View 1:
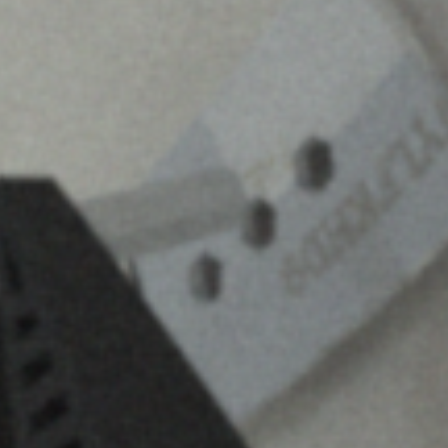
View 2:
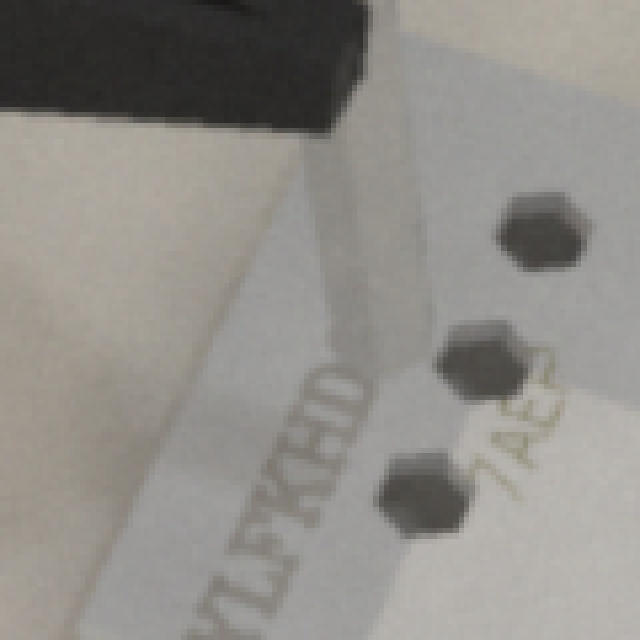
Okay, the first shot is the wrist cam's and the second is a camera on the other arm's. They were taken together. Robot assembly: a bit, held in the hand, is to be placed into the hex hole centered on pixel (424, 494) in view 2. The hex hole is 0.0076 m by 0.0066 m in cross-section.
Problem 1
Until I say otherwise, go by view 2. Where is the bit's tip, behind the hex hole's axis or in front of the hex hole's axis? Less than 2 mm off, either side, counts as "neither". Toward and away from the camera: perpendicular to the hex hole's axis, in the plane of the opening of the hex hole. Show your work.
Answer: View 2: leading end at [385, 339], hex hole at [424, 494]
View 1: leading end at [226, 197], hex hole at [313, 165]
Let g be the gap along the axis, d the offset away from view 2's camera, and s the offset to the right in view 2
s ≈ -4.2 mm
In view 2 it looks 9.6 mm out along the axis: 0.48 g + 0.88 d + 0.02 s = 9.6
In view 1 it looks 3.3 mm across the axis (down is positive): 0.79 d - 0.62 s = 3.3
Solving: g = 18.6 mm, d = 0.9 mm
Answer: neither
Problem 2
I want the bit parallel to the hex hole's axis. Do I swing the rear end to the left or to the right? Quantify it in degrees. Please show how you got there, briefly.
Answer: Leading end at [385, 339]
20 mm back along its center line: [357, 142]
If it were straight, that would be at [409, 162]
The difference has a component of 55.3 px to the left
At about 16.82 px/mm, that's 55.3 / 16.82 = 3.3 mm
Its rear end leans asin(3.3 / 20) = 9° that way, so its leading end points to the right
Answer: 9° right
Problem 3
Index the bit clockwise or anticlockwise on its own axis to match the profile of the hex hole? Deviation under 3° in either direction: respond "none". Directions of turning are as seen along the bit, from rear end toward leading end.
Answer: clockwise
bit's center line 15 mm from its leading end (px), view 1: [137, 221]
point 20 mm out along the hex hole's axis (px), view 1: [201, 166]
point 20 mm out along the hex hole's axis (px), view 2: [450, 346]
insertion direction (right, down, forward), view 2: [0.08, 0.36, 0.93]
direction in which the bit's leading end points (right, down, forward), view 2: [0.22, 0.43, 0.87]
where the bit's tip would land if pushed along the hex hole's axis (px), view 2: [366, 476]
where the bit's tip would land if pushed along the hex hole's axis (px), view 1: [329, 193]
